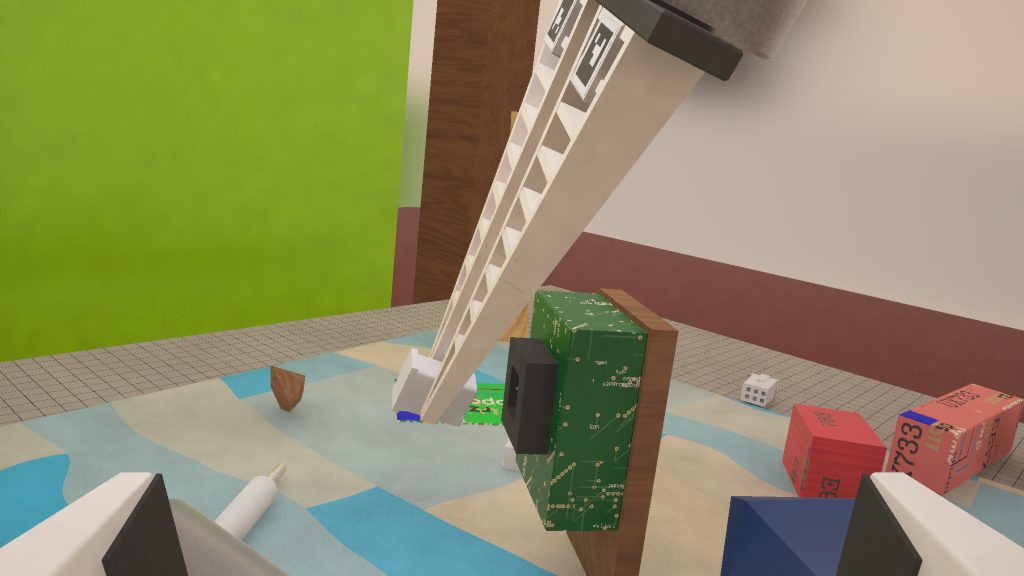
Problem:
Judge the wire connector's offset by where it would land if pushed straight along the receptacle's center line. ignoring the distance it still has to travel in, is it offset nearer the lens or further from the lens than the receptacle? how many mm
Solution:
further from the lens, 6 mm
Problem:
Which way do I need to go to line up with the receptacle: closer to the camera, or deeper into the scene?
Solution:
Closer to the camera.
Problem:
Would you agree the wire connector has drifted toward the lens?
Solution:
No
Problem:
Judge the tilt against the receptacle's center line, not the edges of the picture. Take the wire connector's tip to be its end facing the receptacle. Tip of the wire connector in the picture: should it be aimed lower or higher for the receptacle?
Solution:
higher
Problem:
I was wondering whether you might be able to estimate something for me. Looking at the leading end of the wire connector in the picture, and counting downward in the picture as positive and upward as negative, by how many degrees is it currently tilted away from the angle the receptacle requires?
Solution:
+15°
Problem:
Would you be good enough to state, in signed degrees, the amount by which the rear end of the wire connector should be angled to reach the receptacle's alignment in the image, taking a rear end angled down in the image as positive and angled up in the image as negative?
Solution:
+15°
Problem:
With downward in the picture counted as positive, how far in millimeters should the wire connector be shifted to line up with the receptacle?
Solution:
-2 mm
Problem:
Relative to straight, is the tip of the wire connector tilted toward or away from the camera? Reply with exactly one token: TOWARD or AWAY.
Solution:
AWAY
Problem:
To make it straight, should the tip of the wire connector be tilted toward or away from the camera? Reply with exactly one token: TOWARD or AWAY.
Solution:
TOWARD
